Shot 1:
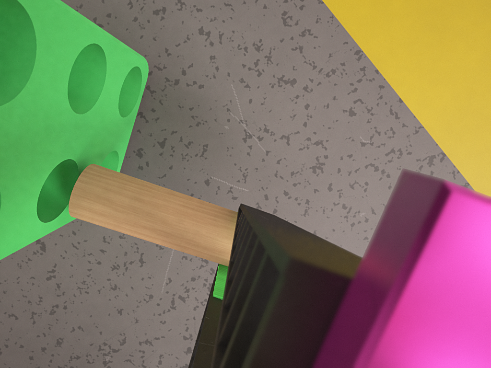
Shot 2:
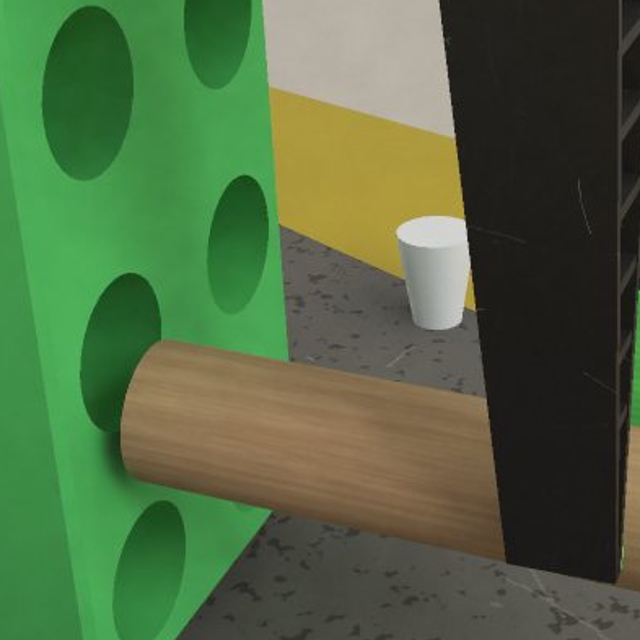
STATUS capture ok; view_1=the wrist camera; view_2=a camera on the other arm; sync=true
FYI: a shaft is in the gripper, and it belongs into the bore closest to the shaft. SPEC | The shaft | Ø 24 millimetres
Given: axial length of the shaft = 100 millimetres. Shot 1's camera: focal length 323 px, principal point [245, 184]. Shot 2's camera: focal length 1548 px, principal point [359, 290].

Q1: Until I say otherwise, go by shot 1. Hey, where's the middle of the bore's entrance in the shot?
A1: [59, 190]
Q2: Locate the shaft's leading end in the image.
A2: [84, 190]
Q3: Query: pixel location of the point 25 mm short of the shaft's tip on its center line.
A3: [141, 209]
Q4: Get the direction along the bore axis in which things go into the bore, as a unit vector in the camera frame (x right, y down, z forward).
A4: [-0.94, -0.33, -0.06]
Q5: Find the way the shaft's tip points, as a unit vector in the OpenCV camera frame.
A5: [-0.94, -0.33, -0.10]
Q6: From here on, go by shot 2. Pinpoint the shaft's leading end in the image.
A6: [156, 410]
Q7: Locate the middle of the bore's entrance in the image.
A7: [122, 352]
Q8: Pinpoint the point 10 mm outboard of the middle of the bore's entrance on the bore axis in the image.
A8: [177, 361]
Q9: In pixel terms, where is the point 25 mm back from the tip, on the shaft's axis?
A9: [294, 438]
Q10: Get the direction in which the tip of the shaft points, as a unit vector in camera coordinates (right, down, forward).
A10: [-0.93, -0.16, 0.33]
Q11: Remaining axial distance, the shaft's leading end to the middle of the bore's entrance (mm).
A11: 5.1 mm
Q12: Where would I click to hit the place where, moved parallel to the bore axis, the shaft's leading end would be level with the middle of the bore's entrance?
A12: [129, 405]
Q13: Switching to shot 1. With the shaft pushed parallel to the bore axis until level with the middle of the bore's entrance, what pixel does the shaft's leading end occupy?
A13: [72, 186]
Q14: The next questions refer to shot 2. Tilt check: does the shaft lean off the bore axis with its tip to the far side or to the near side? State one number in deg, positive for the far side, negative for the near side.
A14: -1.3
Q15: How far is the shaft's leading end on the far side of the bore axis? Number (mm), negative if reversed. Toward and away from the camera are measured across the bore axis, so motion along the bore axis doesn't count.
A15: 5.3
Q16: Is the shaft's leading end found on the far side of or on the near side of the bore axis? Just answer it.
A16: Far side
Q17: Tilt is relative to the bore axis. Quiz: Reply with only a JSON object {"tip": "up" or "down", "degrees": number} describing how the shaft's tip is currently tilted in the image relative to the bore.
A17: {"tip": "up", "degrees": 1.9}
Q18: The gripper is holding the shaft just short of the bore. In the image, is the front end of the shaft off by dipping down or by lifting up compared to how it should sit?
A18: up
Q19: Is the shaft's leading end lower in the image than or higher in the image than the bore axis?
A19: Lower
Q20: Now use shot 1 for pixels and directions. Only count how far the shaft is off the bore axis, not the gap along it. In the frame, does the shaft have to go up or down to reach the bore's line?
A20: It has to go down in the frame.
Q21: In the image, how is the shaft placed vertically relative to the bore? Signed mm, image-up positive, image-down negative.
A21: +3.4 mm
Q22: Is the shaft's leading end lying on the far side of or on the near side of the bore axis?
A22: Far side
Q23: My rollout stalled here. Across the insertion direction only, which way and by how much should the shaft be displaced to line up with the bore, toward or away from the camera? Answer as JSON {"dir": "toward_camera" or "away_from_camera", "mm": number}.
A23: {"dir": "toward_camera", "mm": 9.4}
